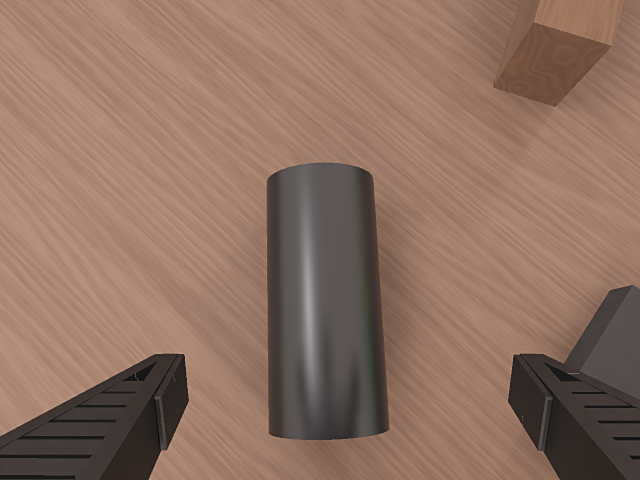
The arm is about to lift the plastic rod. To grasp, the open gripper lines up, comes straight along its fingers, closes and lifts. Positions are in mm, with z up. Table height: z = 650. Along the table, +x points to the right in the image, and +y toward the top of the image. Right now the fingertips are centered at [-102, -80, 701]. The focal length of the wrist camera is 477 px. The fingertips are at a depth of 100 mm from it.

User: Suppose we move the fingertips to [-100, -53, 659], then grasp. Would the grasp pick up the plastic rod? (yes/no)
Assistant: yes

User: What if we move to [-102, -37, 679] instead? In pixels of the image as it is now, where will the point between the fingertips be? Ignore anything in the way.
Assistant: [342, 214]
